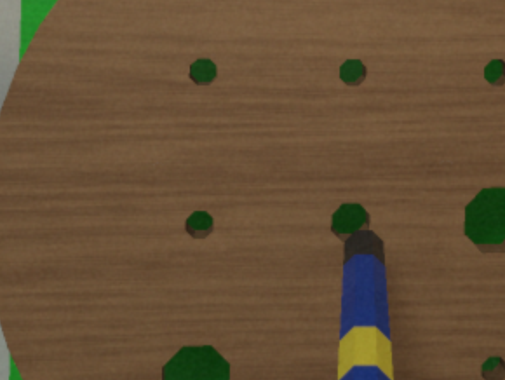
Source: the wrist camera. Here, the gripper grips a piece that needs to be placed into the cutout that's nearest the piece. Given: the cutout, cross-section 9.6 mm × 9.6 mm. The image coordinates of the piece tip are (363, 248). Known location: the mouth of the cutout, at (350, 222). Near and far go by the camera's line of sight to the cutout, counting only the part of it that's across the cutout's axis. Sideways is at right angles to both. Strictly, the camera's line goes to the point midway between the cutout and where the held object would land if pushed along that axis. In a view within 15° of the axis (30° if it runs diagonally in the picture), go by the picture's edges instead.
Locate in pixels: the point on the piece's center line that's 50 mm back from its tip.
(364, 341)
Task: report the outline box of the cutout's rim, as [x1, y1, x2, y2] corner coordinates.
[331, 202, 369, 242]
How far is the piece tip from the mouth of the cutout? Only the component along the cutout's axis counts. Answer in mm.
10.4 mm
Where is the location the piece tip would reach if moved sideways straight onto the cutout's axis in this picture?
(355, 234)
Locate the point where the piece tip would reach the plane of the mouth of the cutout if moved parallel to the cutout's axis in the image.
(358, 236)
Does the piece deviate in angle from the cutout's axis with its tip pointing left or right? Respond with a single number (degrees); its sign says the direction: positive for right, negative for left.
7
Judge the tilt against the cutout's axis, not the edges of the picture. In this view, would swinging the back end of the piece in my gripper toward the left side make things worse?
Yes
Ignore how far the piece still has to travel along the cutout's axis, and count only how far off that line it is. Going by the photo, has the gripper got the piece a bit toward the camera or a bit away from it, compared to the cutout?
A bit away from the camera, 4.0 mm.
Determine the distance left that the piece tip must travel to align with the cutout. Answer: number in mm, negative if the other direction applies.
0.6
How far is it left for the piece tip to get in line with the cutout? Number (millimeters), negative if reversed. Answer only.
0.6
